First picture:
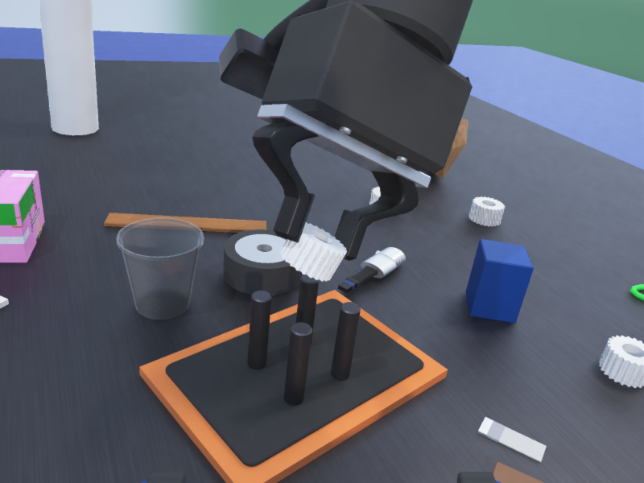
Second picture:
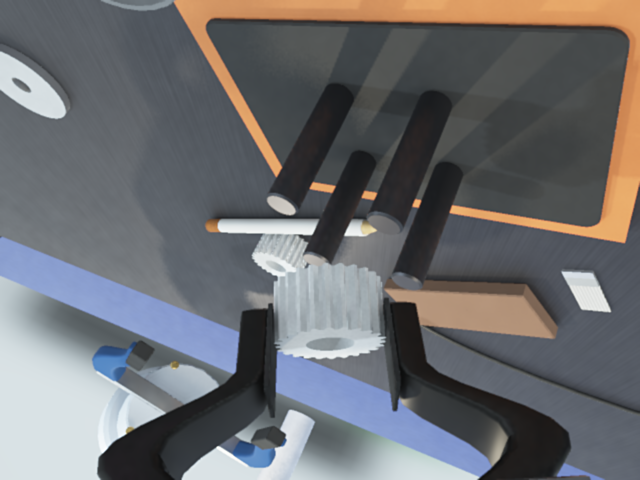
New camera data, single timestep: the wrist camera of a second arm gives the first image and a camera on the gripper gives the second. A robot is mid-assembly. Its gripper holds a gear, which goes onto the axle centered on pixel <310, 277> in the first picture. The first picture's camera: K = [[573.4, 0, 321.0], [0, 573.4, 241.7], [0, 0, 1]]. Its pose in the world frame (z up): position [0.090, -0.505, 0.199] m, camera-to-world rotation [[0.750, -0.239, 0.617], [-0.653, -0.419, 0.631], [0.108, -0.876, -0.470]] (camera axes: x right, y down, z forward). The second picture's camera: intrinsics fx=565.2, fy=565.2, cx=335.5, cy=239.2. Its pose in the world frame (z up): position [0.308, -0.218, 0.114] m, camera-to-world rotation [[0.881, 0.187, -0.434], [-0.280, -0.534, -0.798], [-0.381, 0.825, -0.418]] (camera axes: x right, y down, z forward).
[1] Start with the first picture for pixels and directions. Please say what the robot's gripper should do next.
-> Swing the gear's tail end 23° left and 11° to the near side, pivoting on its leading end. Move the gear 2.9 mm right and 13.6 mm to the far side. Then guide it straight on.
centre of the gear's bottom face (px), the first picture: (305, 264)
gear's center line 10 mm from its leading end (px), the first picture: (316, 246)
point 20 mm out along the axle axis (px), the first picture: (314, 242)
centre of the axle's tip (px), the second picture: (383, 225)
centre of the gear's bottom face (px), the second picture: (327, 284)
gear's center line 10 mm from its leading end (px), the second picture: (329, 322)
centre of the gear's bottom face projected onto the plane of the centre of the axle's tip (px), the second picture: (350, 234)
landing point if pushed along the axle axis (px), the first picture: (302, 292)
